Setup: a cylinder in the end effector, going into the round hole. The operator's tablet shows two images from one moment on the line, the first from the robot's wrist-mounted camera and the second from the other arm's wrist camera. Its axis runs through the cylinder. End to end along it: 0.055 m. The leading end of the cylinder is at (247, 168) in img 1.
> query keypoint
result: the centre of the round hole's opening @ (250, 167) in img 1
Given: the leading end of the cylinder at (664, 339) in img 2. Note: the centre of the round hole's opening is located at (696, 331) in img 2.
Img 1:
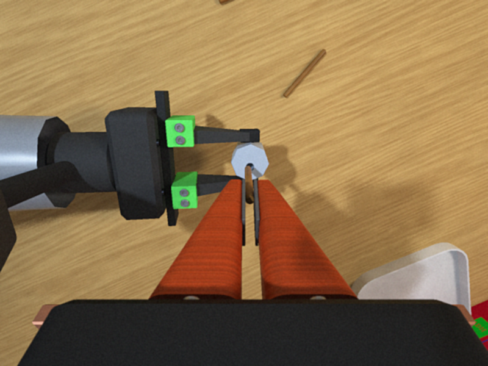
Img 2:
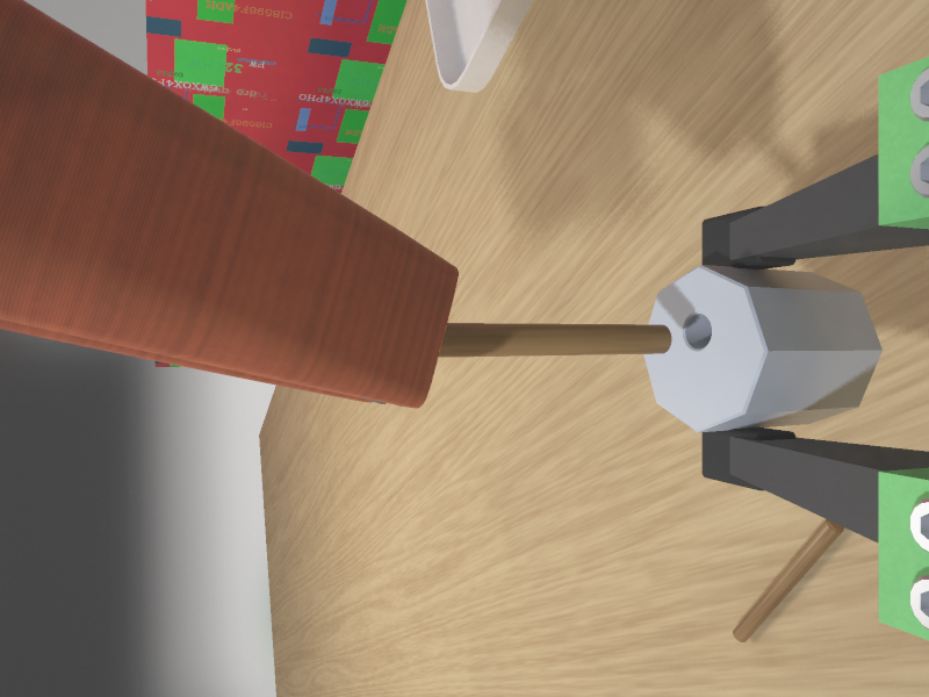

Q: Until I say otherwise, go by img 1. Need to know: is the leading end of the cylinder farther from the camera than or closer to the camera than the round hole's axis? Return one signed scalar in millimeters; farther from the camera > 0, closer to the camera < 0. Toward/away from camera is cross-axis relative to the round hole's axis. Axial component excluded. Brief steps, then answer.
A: Img 1: tip at (247, 168), round hole at (250, 167)
Img 2: tip at (664, 339), round hole at (696, 331)
Let g be the gap along the axis, d the offset away from img 1's camera, and s the offset to the right in img 1
s ≈ -1.6 mm
In img 1 it looks 1.1 mm out along the axis: 0.28 g + 0.96 d + 0.01 s = 1.1
In img 2 it looks 4.9 mm out along the axis: 0.7 g + 0.08 d + 0.71 s = 4.9
Solving: g = 8.8 mm, d = -1.4 mm
Answer: -1.4
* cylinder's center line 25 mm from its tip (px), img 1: (248, 180)
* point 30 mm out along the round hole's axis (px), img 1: (251, 180)
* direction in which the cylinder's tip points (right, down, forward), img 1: [-0.01, -0.34, 0.94]
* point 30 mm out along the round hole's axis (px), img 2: (545, 329)
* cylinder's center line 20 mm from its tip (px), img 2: (558, 339)
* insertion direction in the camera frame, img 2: [0.88, 0.00, 0.48]
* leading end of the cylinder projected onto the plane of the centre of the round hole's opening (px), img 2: (705, 339)
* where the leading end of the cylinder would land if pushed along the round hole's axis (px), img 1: (247, 165)
